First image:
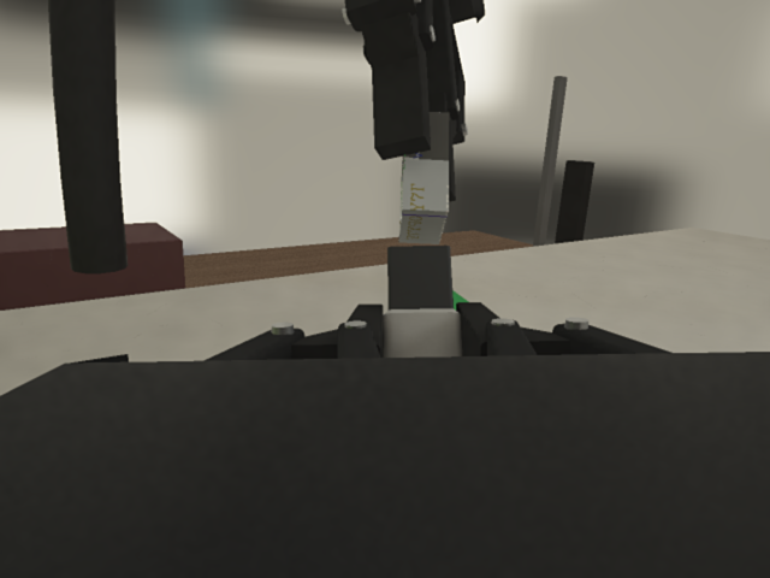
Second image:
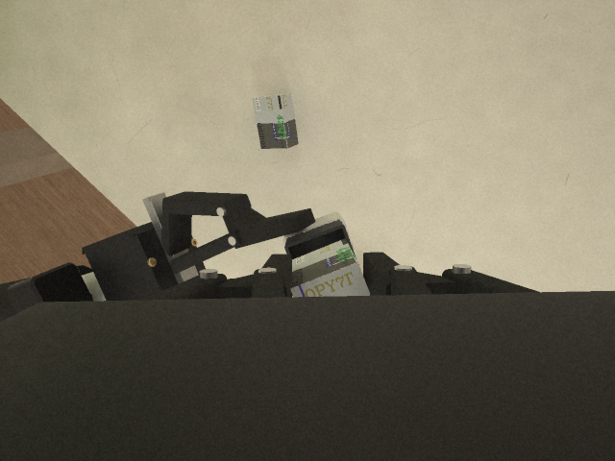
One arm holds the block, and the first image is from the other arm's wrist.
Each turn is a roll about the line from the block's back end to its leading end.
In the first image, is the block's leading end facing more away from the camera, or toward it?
toward
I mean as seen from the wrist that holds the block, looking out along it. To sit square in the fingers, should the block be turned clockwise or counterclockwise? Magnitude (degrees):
21° clockwise
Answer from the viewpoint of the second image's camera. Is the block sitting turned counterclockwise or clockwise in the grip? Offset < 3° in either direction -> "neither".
counterclockwise
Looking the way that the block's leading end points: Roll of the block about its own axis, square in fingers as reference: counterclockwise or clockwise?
counterclockwise
